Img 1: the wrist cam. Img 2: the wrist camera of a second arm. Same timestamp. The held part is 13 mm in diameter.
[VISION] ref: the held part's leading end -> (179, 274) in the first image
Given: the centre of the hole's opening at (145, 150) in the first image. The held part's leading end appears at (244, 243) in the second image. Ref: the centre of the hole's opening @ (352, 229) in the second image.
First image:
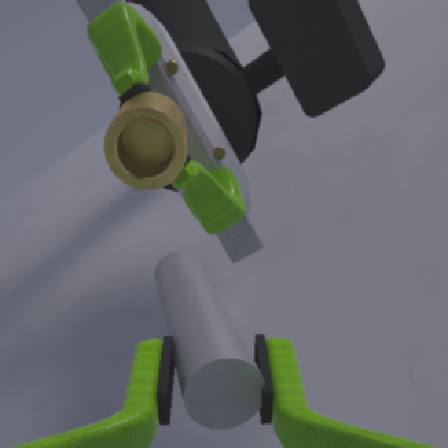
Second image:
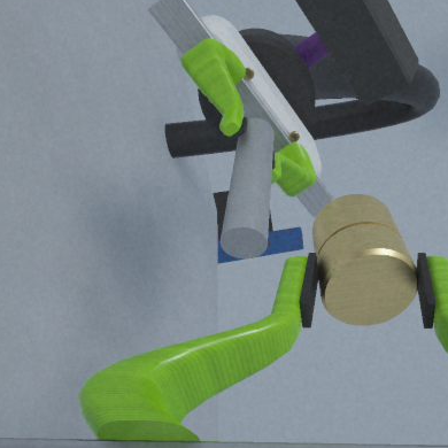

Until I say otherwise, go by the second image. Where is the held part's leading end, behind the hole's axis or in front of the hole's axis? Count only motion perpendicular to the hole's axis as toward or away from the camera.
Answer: Behind

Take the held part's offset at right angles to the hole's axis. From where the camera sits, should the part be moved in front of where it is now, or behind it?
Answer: in front

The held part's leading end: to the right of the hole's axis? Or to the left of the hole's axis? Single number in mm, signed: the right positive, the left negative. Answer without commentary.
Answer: -29

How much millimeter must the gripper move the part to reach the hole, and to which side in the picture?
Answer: 29 mm to the right

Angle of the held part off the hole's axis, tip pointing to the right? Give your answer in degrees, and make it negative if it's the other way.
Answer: -3

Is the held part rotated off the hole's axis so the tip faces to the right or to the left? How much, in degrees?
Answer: 3 degrees left

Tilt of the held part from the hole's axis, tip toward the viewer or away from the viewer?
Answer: Away

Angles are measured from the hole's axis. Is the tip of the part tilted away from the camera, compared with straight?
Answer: Yes

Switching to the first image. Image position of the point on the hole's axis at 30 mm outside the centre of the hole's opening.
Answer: (133, 186)

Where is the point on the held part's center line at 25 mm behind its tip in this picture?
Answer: (192, 310)

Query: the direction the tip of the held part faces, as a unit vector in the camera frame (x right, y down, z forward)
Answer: [-0.15, -0.38, 0.91]

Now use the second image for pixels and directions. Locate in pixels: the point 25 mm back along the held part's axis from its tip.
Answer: (250, 188)

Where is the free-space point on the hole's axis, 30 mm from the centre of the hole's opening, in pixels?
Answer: (337, 178)

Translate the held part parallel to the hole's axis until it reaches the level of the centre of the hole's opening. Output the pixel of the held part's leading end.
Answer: (241, 268)

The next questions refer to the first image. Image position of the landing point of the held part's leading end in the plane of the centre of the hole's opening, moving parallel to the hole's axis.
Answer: (179, 255)
